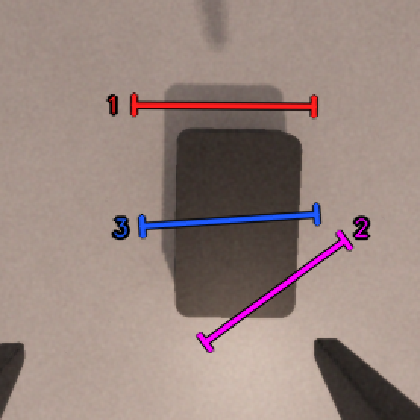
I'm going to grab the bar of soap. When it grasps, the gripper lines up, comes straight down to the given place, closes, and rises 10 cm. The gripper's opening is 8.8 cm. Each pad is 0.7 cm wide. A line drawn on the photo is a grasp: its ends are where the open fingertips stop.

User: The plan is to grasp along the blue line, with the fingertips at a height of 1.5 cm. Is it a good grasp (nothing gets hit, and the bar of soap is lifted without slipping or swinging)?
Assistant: Yes.
